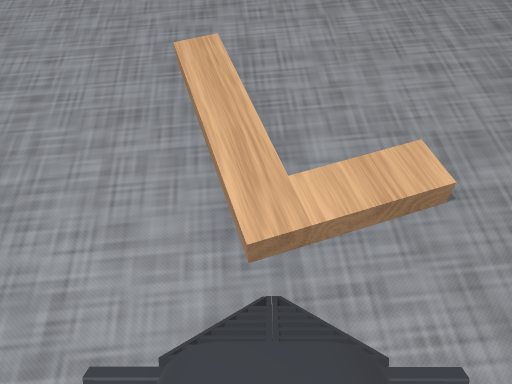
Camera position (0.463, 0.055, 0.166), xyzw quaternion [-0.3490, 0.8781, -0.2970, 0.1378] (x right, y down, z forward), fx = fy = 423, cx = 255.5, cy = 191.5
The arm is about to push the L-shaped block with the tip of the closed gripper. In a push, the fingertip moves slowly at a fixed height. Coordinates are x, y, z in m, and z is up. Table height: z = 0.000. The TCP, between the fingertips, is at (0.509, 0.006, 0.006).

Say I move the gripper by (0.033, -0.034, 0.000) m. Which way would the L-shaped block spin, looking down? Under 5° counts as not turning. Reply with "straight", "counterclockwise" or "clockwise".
straight

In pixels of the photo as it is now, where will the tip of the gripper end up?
(268, 212)

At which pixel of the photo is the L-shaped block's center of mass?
(268, 144)
